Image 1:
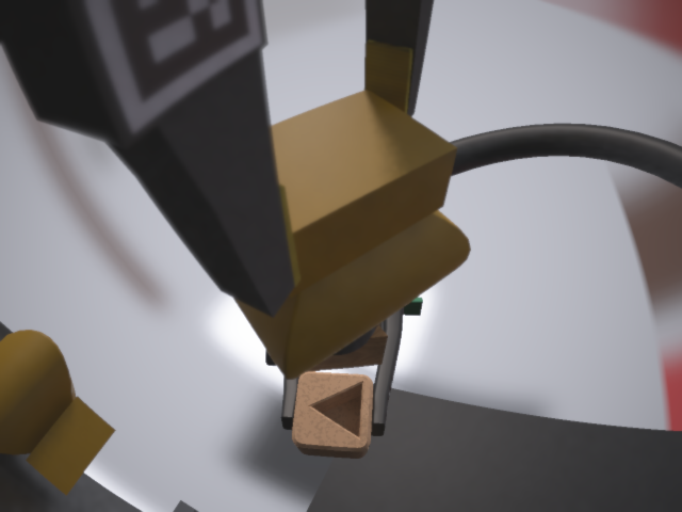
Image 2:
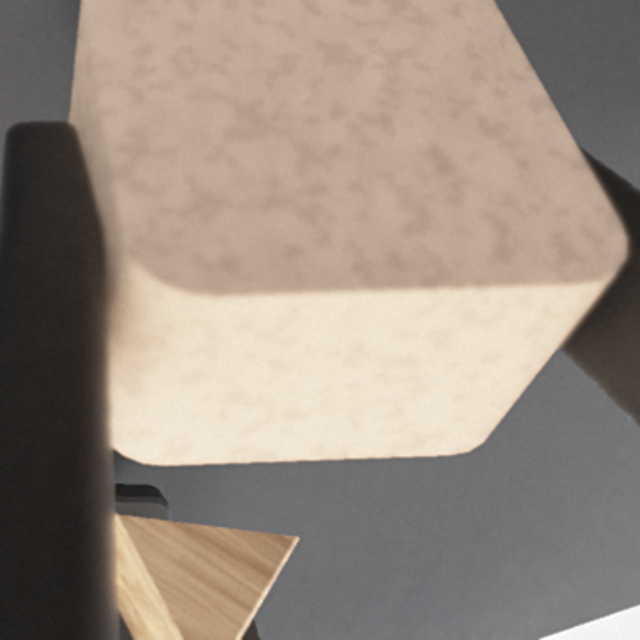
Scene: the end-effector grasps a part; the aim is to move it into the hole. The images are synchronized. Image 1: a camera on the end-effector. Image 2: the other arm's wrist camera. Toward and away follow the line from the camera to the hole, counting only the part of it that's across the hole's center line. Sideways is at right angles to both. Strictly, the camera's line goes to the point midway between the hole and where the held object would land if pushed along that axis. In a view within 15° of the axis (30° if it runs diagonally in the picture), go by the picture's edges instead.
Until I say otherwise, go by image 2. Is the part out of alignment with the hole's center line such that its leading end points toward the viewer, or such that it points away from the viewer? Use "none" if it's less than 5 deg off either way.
none
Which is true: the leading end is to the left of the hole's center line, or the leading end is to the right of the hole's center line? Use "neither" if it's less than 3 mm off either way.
neither
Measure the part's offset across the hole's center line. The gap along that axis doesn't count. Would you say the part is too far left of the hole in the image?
No
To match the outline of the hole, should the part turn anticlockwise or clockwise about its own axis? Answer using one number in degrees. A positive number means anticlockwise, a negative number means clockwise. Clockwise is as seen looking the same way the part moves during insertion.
-40
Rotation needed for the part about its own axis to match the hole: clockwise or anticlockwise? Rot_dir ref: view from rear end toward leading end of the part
clockwise
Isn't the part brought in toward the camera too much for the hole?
Yes
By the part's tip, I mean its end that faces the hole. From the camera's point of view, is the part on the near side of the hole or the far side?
The near side.
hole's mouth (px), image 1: (344, 408)
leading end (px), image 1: (340, 349)
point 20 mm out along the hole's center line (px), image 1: (344, 398)
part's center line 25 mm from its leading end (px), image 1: (339, 320)
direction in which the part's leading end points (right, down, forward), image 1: [0.03, 0.61, 0.80]
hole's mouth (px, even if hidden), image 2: (308, 298)
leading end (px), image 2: (206, 575)
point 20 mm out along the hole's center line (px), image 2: (269, 389)
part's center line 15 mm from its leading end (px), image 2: (191, 609)
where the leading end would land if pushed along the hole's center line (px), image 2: (308, 350)
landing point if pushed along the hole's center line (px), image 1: (342, 396)
